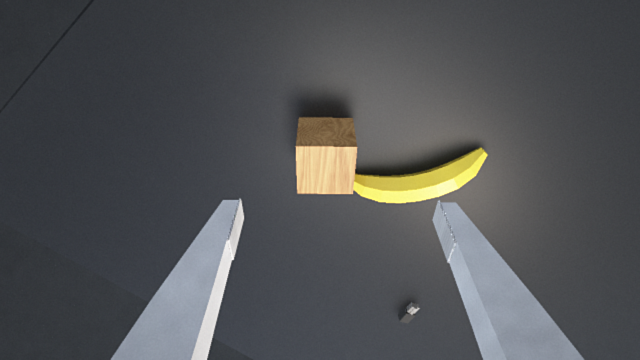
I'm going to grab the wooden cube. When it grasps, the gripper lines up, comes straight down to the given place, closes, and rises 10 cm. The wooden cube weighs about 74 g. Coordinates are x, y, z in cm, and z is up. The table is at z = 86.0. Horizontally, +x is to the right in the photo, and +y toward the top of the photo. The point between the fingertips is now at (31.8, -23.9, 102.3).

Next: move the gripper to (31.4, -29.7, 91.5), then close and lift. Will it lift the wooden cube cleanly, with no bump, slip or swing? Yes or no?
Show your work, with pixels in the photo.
Open fingertips: (270, 171) and (382, 173)
Their height above the table: 5.5 cm
Way in: clear.
Between the pads: nothing. They close 0.5 cm short of it.
Answer: No

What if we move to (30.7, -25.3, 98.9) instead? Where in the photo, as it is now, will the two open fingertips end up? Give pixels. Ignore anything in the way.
(236, 186) and (395, 188)

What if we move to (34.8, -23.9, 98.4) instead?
(306, 162) and (469, 164)

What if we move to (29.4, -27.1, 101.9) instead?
(207, 245) and (377, 247)

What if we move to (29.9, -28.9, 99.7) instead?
(230, 238) and (377, 239)

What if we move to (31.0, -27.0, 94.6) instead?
(256, 167) and (387, 168)

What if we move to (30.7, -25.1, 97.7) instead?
(241, 170) and (394, 172)

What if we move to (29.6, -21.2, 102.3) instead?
(183, 162) and (396, 164)
